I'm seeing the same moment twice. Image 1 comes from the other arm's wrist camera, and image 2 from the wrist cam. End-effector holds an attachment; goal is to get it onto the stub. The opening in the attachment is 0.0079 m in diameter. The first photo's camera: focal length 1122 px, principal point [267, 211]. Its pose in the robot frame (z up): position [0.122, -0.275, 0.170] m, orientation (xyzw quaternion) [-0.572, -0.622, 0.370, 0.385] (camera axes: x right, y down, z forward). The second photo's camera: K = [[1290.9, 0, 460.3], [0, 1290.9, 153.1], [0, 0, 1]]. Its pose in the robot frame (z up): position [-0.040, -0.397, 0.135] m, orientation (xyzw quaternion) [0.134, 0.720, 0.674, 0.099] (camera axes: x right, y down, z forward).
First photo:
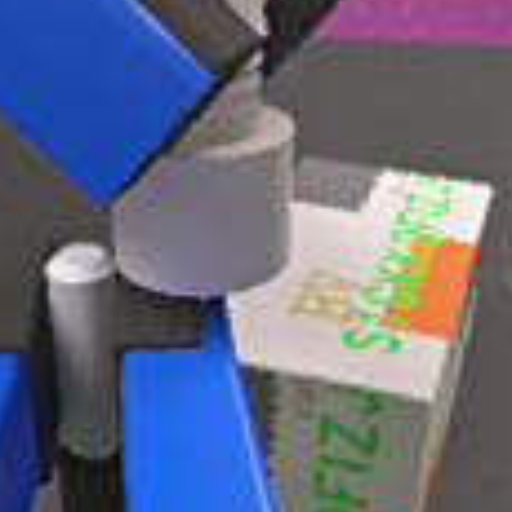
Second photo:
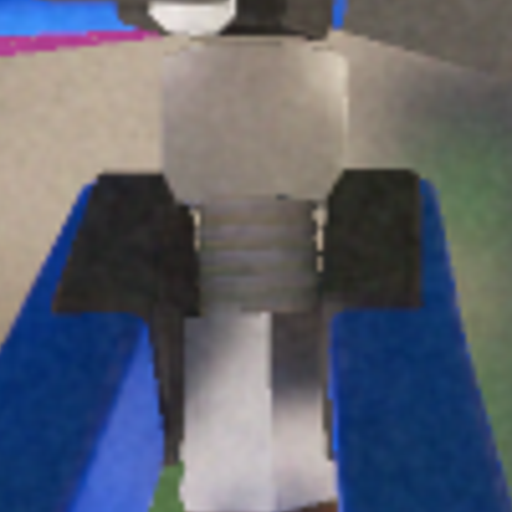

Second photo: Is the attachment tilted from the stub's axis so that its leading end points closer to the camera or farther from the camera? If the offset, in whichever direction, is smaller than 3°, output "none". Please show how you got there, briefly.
If it were straight, the attachment would be seen about 79° from end-on
It's seen about 78° from end-on
Its back end leans 79 - 78 = 1° closer to the camera, so its leading end points farther from the camera
Answer: none

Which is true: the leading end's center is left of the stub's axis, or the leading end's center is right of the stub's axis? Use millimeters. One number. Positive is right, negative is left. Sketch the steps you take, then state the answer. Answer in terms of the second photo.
Leading end at [254, 60], stub at [192, 29]
Gap along the axis ≈ 0.4 mm
Pushed straight on, it lands at [254, 56]
Its miss has a component of 61.5 px right
Scale that way ≈ 10.8 px/mm
Offset = 61.5 / 10.8 = 5.7 mm
Answer: 5.7

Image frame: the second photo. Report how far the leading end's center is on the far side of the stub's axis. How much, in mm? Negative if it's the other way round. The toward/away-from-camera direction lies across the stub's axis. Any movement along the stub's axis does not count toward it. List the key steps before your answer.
The second photo: leading end at [254, 60], stub at [192, 29]
The first photo: leading end at [203, 256], stub at [81, 254]
Let g be the gap along the axis, d the offset away from the second photo's camera, and s the offset to the right in the second photo
s ≈ 5.7 mm
In the second photo it looks 2.9 mm out along the axis: 0.98 g + 0.22 d - 0.01 s = 2.9
In the first photo it looks 12.4 mm across the axis (right is positive): 0.73 d + 0.68 s = 12.4
Solving: g = 0.4 mm, d = 11.7 mm
Answer: 11.7

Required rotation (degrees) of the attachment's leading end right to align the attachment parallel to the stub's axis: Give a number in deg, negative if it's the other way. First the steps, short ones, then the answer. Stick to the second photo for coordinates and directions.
Leading end at [254, 60]
30 mm back along its center line: [260, 367]
If it were straight, that would be at [251, 367]
The difference has a component of 8.7 px right
At about 10.55 px/mm, that's 8.7 / 10.55 = 0.8 mm
Its back end leans asin(0.8 / 30) = 2° that way, so its leading end points left
Answer: 2
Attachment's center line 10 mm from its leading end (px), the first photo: [201, 167]
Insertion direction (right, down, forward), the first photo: [0.00, 0.90, 0.43]
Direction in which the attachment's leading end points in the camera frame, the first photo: [-0.01, 0.91, 0.41]
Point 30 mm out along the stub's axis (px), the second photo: [188, 369]
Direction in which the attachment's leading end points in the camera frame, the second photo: [-0.04, -0.99, 0.13]
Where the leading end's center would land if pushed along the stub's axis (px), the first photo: [203, 260]
